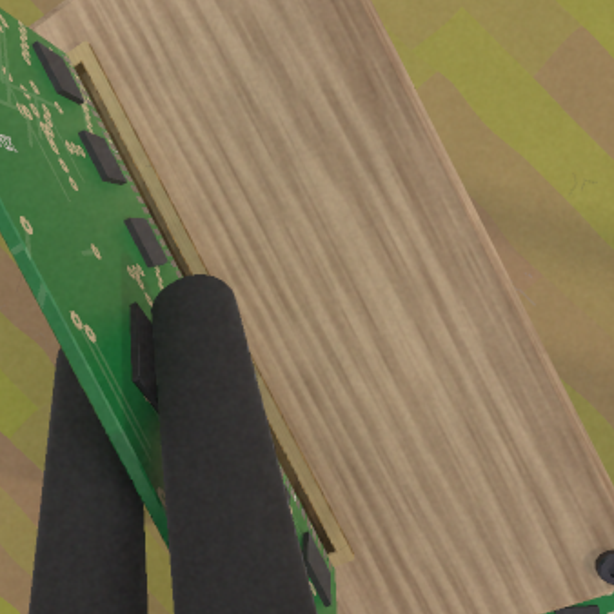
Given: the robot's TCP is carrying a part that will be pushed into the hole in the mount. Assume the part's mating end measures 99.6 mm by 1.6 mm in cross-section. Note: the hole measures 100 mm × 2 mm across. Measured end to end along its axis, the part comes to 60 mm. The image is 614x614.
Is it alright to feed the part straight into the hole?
Yes. It's lined up and straight, so push it straight in.
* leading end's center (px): [199, 318]
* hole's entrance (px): [205, 313]
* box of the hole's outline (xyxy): [77, 72, 330, 545]
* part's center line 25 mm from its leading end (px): [170, 339]
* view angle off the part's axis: 11 degrees
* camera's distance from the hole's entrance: 12.9 cm
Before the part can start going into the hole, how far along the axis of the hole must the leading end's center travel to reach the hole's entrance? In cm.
Can't tell exactly when looking along the axis: probably 0.00 to 1.30 cm. A look from the side would help.
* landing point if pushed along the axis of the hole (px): [205, 313]
